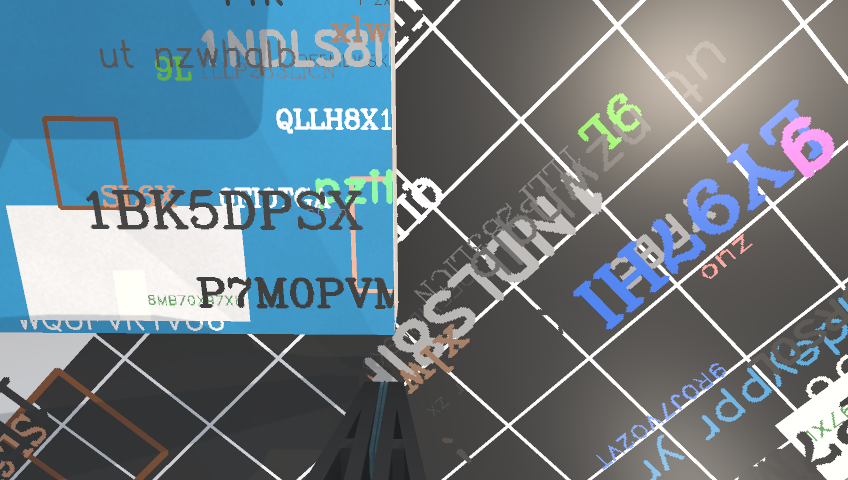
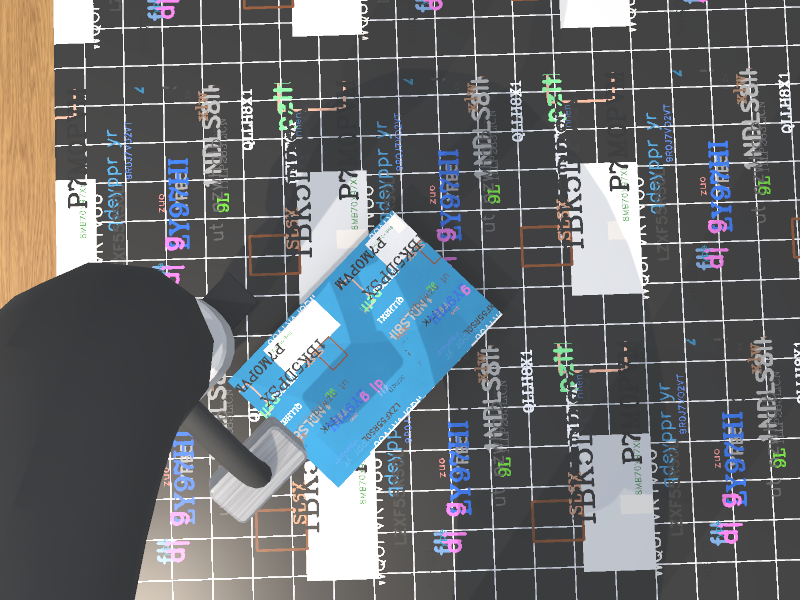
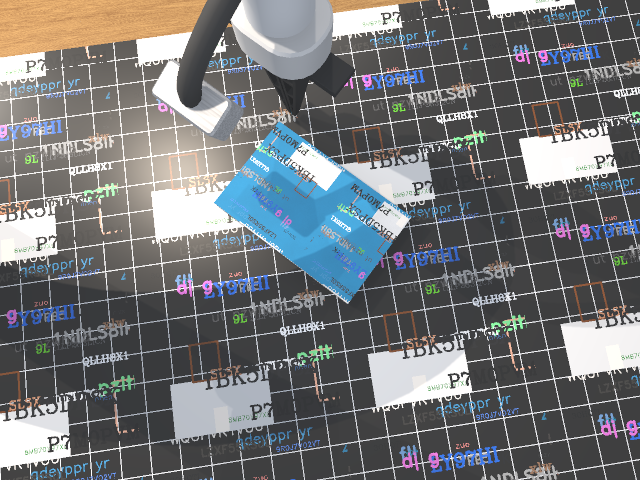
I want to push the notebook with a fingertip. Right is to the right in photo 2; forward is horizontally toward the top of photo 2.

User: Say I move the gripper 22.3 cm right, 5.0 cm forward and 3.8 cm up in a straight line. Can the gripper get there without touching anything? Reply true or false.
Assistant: false
